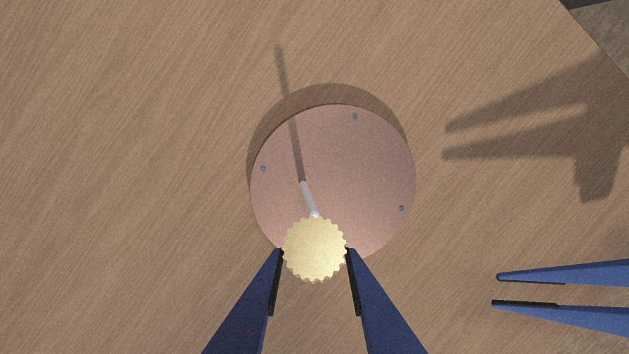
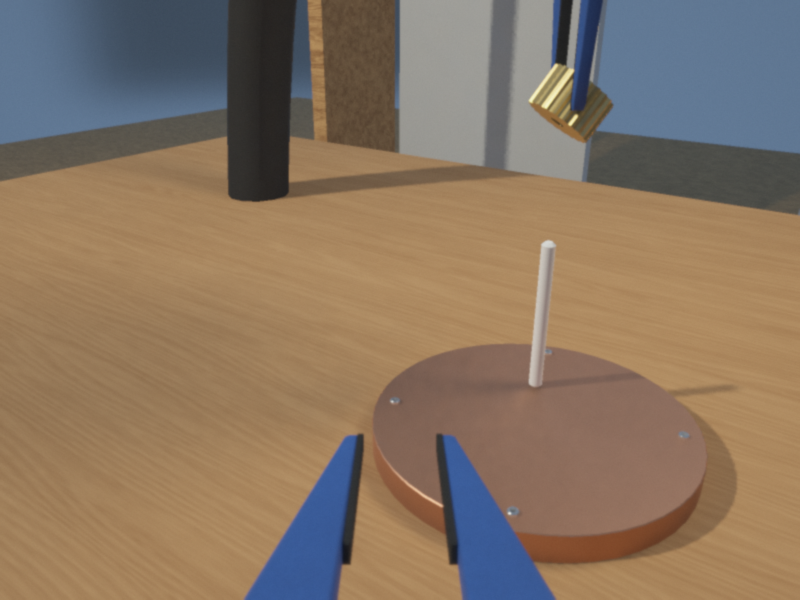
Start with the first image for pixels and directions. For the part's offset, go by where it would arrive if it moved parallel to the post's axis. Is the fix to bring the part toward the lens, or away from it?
Away from the lens, 2.0 mm.
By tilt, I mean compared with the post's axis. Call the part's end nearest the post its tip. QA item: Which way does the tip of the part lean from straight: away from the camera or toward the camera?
The tip leans 36.6° away from the camera.
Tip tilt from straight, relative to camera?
36.6° away from the camera.
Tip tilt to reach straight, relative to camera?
36.6° toward the camera.
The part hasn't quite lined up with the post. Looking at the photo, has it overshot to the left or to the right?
It has overshot to the left.
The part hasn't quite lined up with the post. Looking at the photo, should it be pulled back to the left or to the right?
It should be pulled back to the right.
